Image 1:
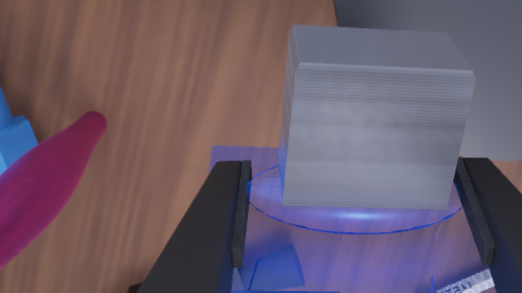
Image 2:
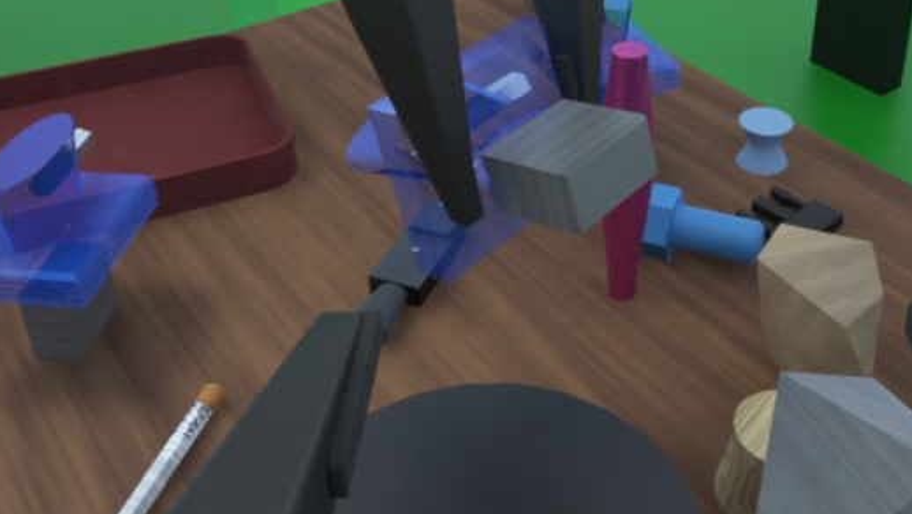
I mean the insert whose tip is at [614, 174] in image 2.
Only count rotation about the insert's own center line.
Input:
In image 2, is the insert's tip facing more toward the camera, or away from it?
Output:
Toward

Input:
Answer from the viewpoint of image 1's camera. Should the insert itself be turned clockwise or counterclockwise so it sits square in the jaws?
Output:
Clockwise

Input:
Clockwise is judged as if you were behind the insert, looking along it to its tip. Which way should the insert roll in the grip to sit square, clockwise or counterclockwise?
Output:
Counterclockwise
